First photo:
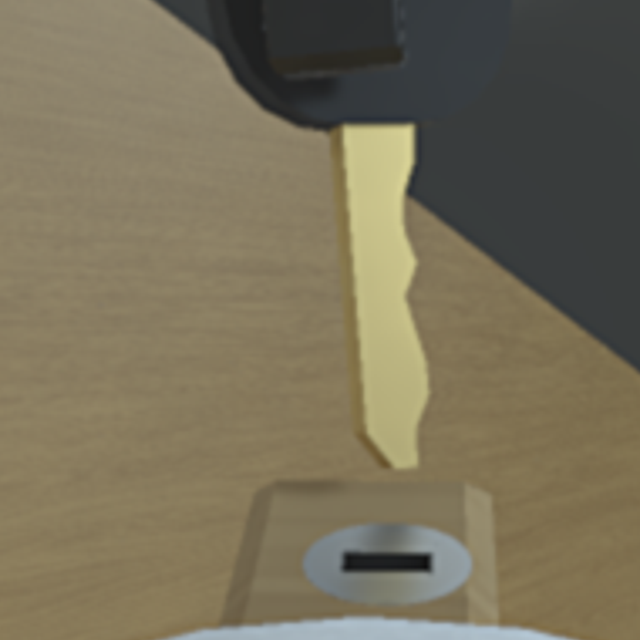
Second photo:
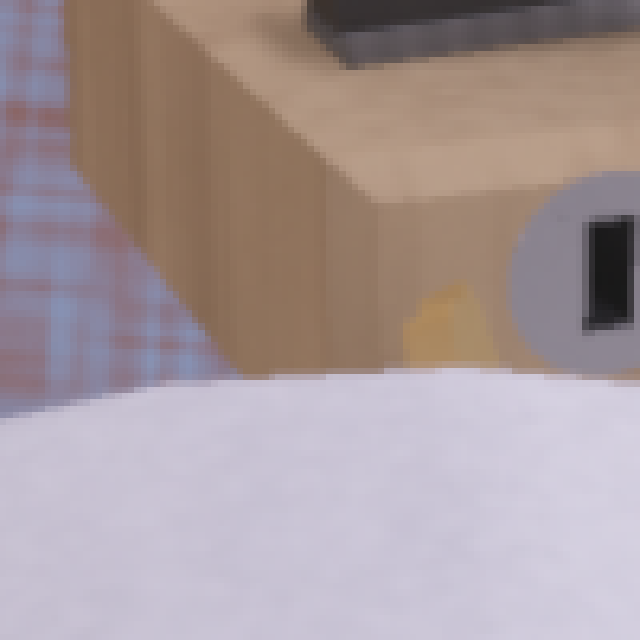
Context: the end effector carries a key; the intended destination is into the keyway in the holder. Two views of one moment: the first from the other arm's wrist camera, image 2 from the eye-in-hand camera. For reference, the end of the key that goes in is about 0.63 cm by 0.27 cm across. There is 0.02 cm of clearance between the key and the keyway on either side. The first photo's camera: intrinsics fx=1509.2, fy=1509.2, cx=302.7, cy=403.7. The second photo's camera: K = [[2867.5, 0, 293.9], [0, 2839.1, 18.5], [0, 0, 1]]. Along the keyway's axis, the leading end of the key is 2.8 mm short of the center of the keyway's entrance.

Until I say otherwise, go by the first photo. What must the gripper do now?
Swing the key's tail end 4.2° to the right and 21.4° nearer to the camera, pivoting on its tip. Twist it 28.5° clockwise, as seen from its tail end. Shift the key 0.0009 m to the left and 0.0105 m nearer to the camera. Then guide it straight in.
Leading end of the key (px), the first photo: (399,467)
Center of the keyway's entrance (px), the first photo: (387,562)
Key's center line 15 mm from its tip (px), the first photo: (384,276)
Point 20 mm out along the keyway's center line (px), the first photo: (385,303)
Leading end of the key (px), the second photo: (450,303)
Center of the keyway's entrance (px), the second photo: (609,273)
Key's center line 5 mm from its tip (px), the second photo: (449,344)
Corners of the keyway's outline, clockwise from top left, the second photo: (584,220), (635,214), (634,325), (583,332)
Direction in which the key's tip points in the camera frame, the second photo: [0.06, -0.34, 0.94]
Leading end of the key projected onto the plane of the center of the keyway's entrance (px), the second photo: (433,287)
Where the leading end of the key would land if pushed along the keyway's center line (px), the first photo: (399,498)
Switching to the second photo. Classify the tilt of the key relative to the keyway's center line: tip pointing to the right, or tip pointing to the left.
Right
